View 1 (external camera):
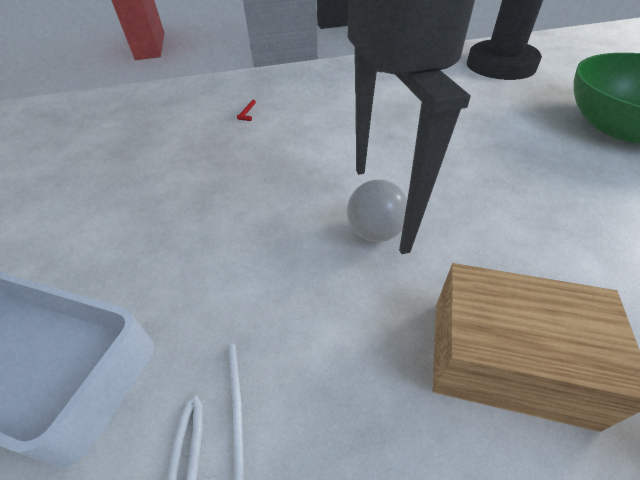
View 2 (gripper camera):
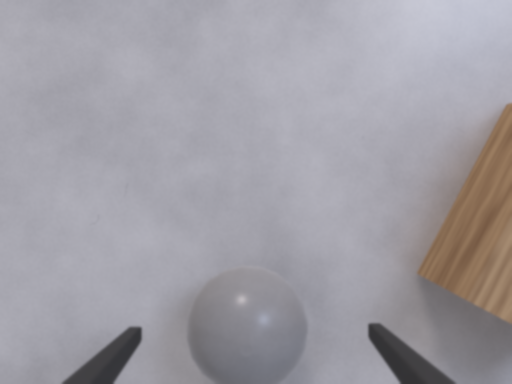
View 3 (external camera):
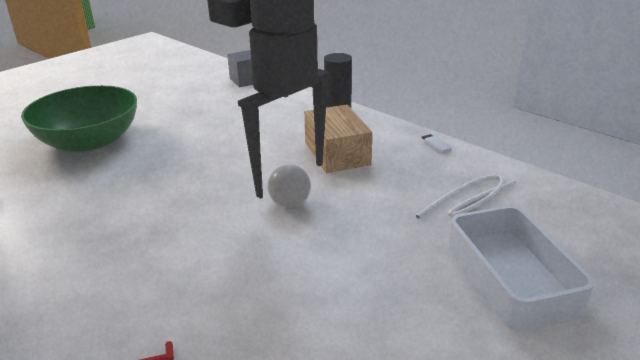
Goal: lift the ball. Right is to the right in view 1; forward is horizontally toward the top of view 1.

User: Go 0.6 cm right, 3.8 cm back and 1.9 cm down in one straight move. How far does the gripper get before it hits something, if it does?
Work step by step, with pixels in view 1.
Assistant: Path of the gripper's tip: [379, 208] to [392, 264]
Height above the table: 2.8 cm to 0.9 cm
After 1.8 cm, a finger hits the ball at [365, 190].
Answer: About 1.8 cm
